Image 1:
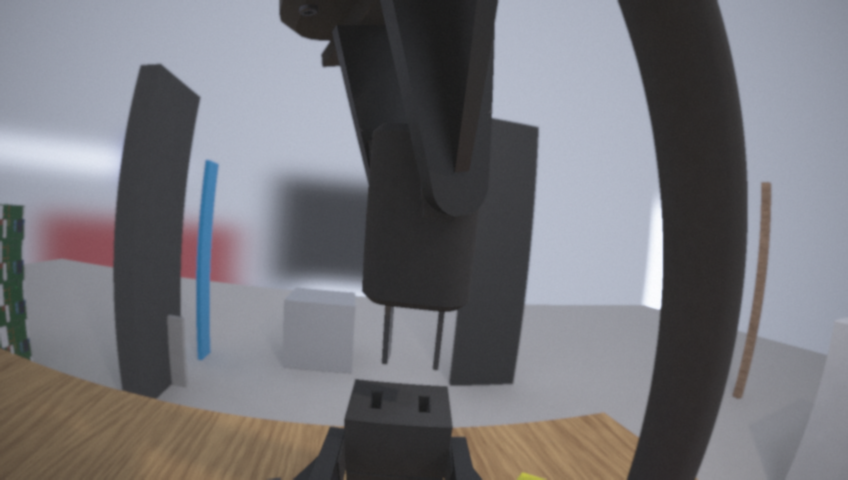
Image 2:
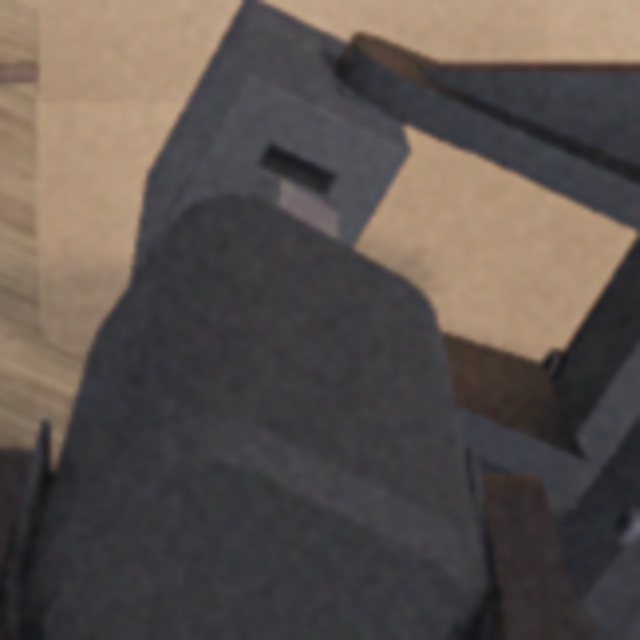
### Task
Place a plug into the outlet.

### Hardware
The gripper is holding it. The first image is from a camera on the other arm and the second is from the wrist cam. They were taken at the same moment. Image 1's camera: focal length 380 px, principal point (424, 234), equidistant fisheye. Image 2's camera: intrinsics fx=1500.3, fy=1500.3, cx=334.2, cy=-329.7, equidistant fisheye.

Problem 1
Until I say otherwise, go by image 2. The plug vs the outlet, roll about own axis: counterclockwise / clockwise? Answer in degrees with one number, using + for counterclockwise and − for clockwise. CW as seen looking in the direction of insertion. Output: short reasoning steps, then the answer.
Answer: Across its leading end, its midline runs from (240, 234) to (296, 266)
Matched to the outlet, that would run from (239, 236) to (297, 264)
So it's rolled about 5° clockwise
=> -5

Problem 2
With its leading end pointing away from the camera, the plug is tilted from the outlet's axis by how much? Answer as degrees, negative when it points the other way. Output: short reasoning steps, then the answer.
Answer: Leading end at (268, 250)
50 mm back along its center line: (252, 559)
If it were straight, that would be at (281, 571)
The difference has a component of 12.5 px closer to the camera
At about 11.46 px/mm, that's 12.5 / 11.46 = 1.1 mm
Its rear end leans asin(1.1 / 50) = 1° that way, so its leading end points farther from the camera
=> 1

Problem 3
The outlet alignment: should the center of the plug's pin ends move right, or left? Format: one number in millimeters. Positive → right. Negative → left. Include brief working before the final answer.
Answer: Leading end at (268, 250), outlet at (268, 220)
Gap along the axis ≈ 11.9 mm
Pushed straight in, it lands at (266, 200)
Its miss has a component of 0.9 px left
Scale that way ≈ 9.75 px/mm
Offset = 0.9 / 9.75 = 0.1 mm
=> 0.1

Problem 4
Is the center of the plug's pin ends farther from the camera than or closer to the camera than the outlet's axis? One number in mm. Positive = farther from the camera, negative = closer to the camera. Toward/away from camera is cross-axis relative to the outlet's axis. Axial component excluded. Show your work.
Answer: Image 2: leading end at (268, 250), outlet at (268, 220)
Image 1: leading end at (410, 362), outlet at (400, 401)
Let g be the gap along the axis, d the offset away from image 2's camera, and s the offset to the right in image 2
s ≈ -0.1 mm
In image 2 it looks 2.9 mm out along the axis: 0.42 g + 0.91 d = 2.9
In image 1 it looks 10.3 mm out along the axis: 0.81 g - 0.29 d - 0.52 s = 10.3
Solving: g = 11.8 mm, d = -2.3 mm
=> -2.3

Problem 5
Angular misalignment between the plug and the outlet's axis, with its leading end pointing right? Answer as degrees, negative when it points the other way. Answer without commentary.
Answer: 2

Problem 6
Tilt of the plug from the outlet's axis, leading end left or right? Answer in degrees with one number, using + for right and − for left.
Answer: 2

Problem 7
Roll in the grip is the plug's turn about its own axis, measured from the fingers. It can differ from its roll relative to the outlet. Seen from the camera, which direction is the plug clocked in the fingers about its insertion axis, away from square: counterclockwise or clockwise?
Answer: clockwise

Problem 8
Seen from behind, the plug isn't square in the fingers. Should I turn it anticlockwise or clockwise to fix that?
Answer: anticlockwise
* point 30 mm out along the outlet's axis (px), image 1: (408, 298)
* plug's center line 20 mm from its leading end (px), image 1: (417, 288)
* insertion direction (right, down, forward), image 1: [-0.09, 0.98, 0.19]
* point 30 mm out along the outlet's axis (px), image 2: (273, 365)
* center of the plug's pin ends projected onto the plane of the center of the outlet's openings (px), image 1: (407, 399)

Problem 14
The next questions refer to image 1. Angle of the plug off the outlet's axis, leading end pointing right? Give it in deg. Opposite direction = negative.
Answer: 0
